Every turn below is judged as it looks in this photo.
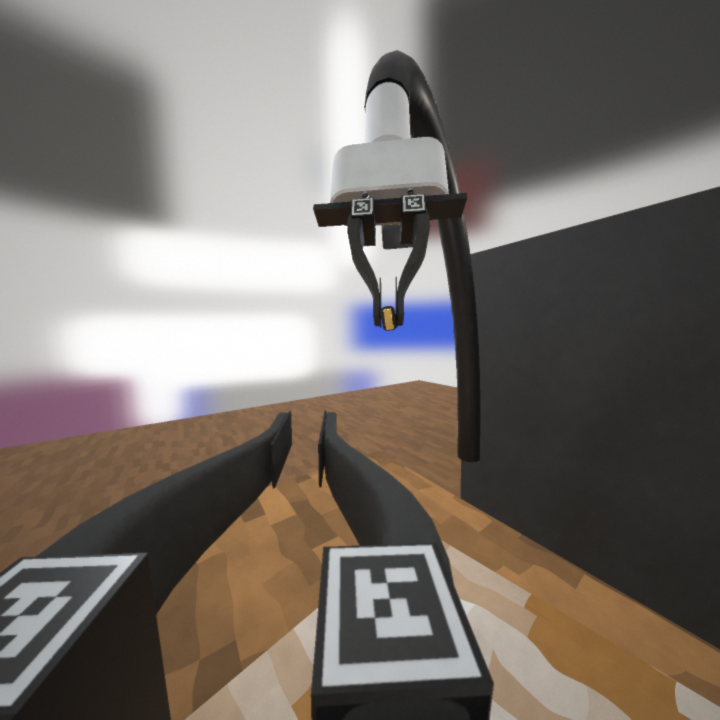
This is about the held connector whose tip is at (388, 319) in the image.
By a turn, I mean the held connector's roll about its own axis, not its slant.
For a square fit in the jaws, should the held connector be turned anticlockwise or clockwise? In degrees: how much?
clockwise, 7.6°
